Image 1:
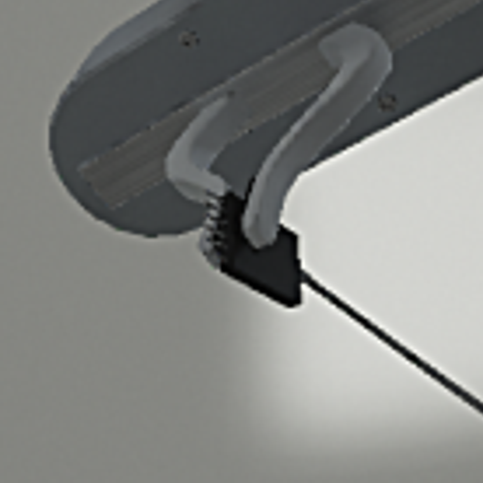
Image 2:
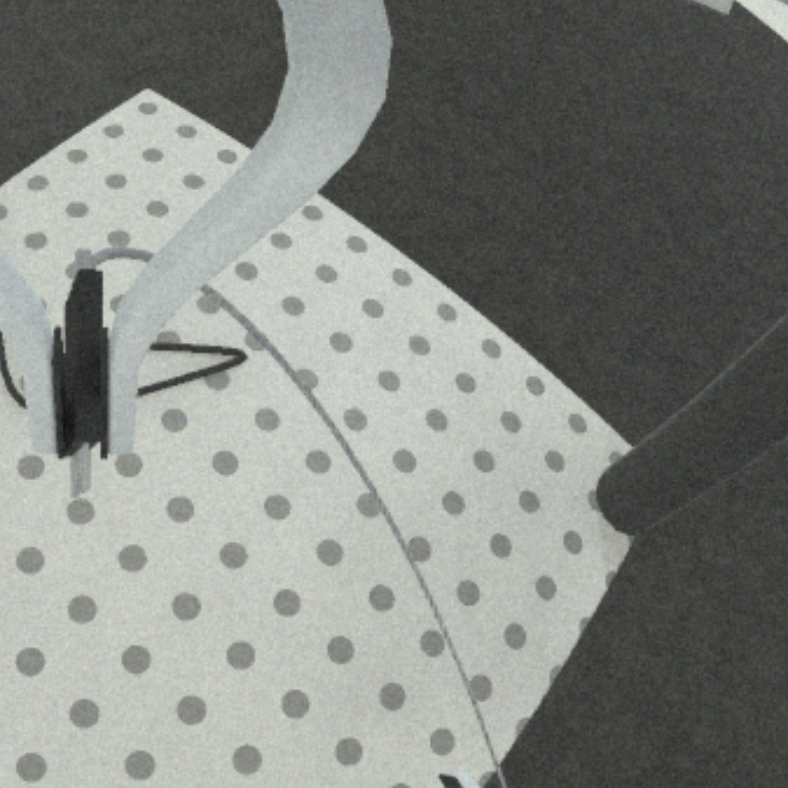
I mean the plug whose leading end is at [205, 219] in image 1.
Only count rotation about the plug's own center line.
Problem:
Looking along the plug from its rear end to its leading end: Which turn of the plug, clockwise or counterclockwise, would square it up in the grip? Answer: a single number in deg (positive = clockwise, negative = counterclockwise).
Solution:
10

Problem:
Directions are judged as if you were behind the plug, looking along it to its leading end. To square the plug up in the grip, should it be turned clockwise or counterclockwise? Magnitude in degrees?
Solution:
clockwise, 10 degrees

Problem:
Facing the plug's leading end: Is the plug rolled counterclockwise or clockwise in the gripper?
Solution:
clockwise
